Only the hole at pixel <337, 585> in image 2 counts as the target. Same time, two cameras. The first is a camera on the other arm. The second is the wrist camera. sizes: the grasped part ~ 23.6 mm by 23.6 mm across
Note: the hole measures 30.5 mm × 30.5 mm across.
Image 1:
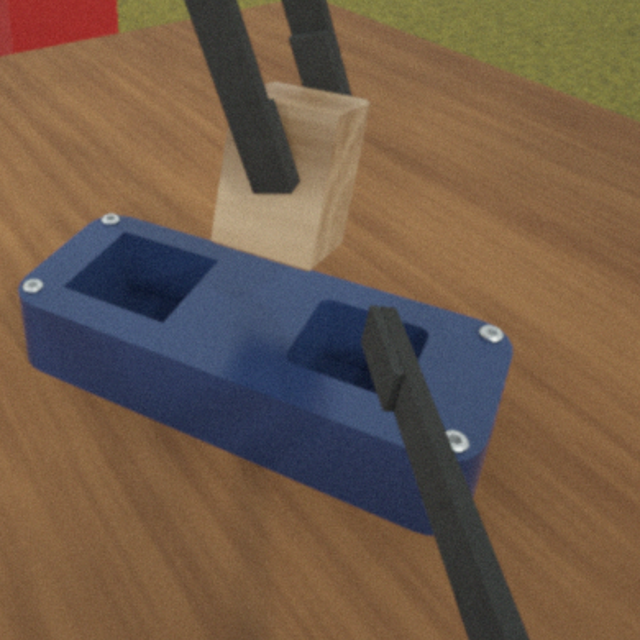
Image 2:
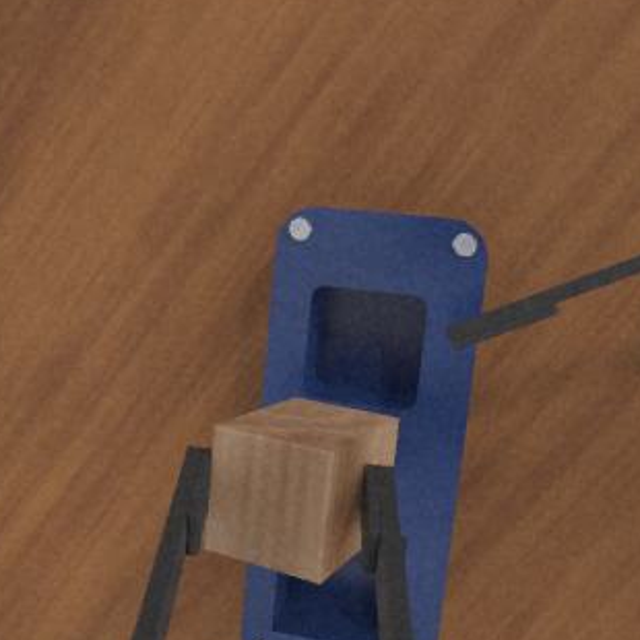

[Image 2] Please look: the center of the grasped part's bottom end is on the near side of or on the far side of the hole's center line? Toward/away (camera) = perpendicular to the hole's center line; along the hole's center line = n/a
near side
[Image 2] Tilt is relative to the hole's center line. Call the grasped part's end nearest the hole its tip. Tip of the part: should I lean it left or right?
Left.
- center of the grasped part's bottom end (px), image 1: (277, 244)
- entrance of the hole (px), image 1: (142, 273)
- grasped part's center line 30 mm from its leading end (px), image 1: (299, 118)
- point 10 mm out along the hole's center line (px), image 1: (140, 242)
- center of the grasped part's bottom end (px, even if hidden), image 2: (340, 460)
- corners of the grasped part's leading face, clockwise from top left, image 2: (298, 400), (396, 420), (384, 523), (288, 498)
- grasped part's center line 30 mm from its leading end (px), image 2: (277, 496)
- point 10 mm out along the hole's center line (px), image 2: (332, 602)
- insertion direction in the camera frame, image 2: [0.21, -0.15, 0.97]
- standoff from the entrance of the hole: 0.0213 m
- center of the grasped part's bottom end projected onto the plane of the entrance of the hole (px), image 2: (352, 436)
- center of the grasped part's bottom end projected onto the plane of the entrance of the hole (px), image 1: (273, 315)
